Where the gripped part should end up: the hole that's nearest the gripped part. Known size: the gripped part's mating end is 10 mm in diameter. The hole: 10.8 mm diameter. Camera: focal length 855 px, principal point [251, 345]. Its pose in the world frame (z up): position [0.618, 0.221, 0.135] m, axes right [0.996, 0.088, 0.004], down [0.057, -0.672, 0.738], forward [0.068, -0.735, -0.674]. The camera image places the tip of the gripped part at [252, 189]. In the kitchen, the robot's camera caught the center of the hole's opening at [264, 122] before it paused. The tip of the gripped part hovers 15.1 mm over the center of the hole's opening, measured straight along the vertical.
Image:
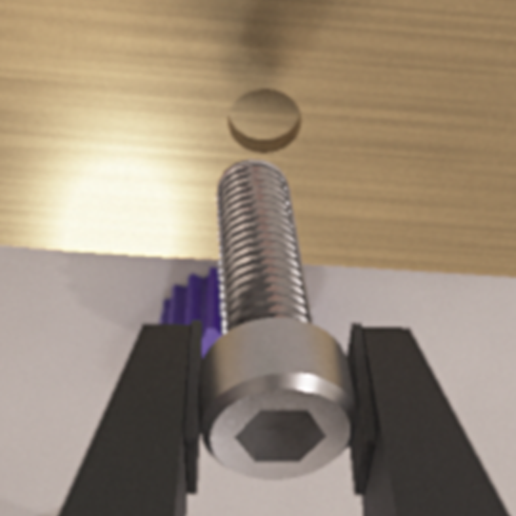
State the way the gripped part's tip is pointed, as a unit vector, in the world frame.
[-0.05, -0.08, -1.00]
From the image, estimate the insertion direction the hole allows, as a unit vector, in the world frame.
[0.00, 0.00, -1.00]
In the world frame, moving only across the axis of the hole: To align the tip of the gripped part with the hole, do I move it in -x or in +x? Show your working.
Move right ≈ 1.8 mm, along [0.99, 0.11, 0.00]
Move away from the camera ≈ -0.5 mm, along [0.11, -0.99, 0.00]
x: 1.8 × 0.99 + -0.5 × 0.11 = 1.7 mm
Final answer: +x
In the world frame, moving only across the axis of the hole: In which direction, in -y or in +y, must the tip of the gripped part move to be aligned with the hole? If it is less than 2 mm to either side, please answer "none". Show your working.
Move right ≈ 1.8 mm, along [0.99, 0.11, 0.00]
Move away from the camera ≈ -0.5 mm, along [0.11, -0.99, 0.00]
y: 1.8 × 0.11 + -0.5 × -0.99 = 0.7 mm
Final answer: none
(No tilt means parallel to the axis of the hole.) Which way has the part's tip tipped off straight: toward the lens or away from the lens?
Away from the lens, by 4°.
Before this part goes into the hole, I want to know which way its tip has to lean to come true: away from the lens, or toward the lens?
Toward the lens
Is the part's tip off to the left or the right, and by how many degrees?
The left, 3°
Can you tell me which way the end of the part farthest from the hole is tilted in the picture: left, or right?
Right
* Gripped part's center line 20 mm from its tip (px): [263, 284]
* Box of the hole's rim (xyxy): [227, 88, 301, 153]
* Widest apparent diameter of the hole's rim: 74 px
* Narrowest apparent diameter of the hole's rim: 64 px
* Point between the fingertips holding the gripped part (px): [274, 350]
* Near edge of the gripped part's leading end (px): [251, 157]
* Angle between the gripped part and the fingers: 5°
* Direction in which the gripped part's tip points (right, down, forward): [-0.06, -0.69, 0.72]
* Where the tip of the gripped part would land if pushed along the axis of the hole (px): [251, 125]
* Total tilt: 5°
